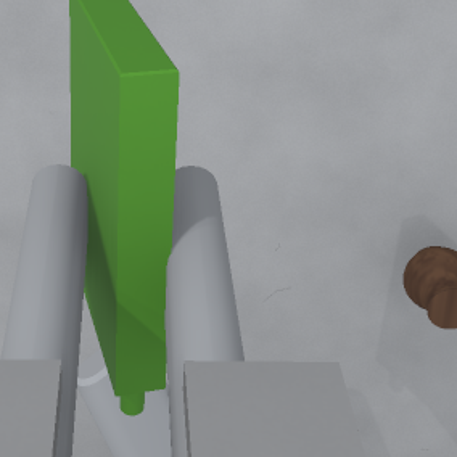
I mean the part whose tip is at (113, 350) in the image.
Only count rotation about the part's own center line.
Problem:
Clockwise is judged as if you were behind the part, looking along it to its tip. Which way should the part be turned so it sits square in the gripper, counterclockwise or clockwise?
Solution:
clockwise

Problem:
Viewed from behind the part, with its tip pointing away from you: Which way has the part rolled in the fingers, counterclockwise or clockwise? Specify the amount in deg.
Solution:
counterclockwise, 13.4°

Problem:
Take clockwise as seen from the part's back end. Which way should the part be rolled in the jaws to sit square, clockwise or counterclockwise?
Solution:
clockwise

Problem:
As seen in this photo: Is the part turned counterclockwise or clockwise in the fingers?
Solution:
counterclockwise
